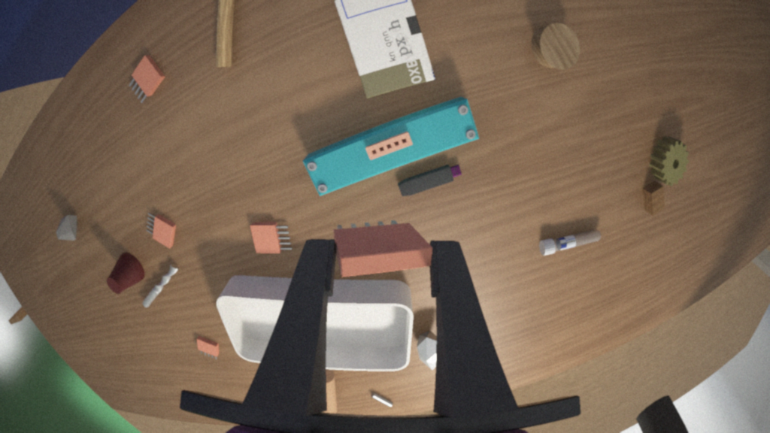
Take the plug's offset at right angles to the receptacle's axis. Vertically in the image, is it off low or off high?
Low
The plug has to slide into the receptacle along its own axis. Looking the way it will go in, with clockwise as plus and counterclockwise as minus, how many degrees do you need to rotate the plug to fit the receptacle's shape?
-22°
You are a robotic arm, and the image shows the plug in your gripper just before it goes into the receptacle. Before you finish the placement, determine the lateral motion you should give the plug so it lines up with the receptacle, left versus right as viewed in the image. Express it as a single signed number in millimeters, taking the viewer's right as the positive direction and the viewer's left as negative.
+9.5 mm
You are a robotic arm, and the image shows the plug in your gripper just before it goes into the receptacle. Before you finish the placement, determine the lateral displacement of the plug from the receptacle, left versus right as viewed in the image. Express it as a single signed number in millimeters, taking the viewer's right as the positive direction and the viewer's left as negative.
-9.5 mm
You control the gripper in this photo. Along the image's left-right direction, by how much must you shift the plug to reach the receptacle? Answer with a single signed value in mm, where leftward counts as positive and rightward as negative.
-9.5 mm
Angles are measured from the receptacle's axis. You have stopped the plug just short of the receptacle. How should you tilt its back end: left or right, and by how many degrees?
Left, 14°
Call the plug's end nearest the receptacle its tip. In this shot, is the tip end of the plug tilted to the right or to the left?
It's tilted to the left.
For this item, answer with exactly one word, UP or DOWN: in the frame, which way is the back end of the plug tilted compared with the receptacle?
UP
